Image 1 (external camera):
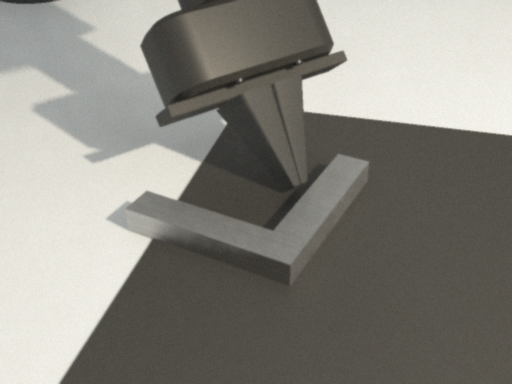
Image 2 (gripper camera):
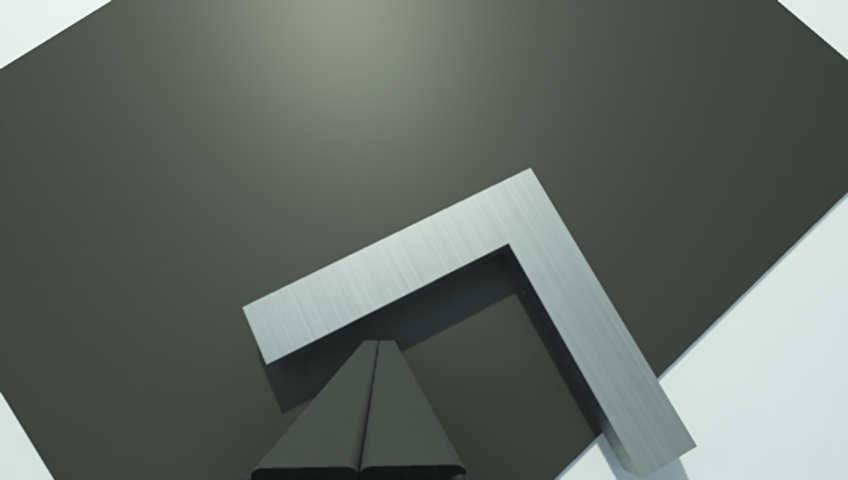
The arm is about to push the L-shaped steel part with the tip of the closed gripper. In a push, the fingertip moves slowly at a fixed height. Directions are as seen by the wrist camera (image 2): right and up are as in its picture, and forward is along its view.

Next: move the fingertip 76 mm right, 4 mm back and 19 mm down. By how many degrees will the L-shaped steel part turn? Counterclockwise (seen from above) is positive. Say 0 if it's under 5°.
14
